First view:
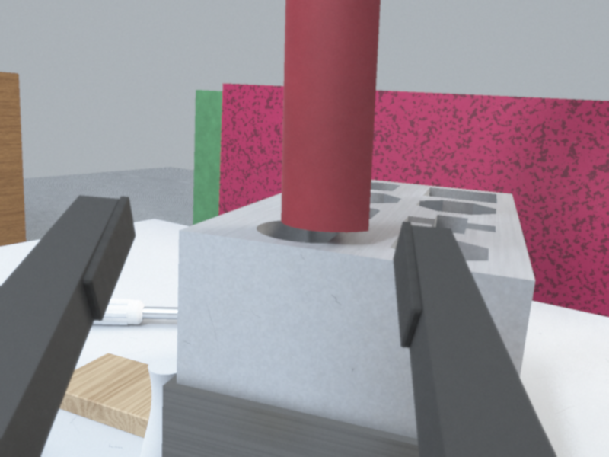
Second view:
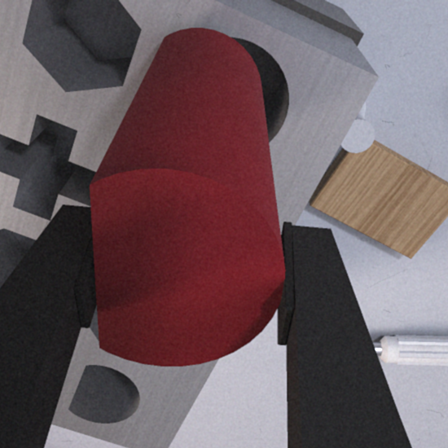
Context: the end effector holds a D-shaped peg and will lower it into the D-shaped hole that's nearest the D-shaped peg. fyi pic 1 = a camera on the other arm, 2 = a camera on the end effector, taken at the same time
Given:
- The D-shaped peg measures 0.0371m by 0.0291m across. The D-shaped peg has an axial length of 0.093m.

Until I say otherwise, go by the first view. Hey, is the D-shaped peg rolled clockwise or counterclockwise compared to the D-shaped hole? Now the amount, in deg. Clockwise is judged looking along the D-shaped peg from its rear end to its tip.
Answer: Counterclockwise, 19 deg
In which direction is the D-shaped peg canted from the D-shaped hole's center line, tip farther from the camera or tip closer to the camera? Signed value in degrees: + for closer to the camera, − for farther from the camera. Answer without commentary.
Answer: 1
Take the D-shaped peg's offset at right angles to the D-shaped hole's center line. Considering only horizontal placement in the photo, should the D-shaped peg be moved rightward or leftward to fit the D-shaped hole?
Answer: It should be moved leftward.
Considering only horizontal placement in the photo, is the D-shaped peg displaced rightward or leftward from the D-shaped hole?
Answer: It's displaced rightward.
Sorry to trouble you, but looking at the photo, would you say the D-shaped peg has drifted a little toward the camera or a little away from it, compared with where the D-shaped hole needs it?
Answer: toward
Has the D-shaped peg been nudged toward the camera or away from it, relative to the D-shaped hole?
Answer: Toward it
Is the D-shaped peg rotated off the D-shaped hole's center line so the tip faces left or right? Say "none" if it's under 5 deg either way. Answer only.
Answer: none
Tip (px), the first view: (333, 221)
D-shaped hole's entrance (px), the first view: (308, 230)
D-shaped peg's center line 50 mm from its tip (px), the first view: (339, 75)
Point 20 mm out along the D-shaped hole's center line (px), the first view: (312, 175)
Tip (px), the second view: (199, 93)
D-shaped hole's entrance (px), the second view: (227, 100)
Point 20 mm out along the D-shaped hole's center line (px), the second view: (224, 122)
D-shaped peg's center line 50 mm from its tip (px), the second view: (186, 163)
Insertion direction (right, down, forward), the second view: [0.04, -0.50, 0.86]
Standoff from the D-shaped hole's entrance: 4 mm
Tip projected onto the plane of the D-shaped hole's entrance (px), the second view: (200, 88)
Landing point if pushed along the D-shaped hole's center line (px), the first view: (332, 233)
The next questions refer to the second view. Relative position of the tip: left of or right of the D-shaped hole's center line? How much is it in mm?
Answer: Left, 9 mm
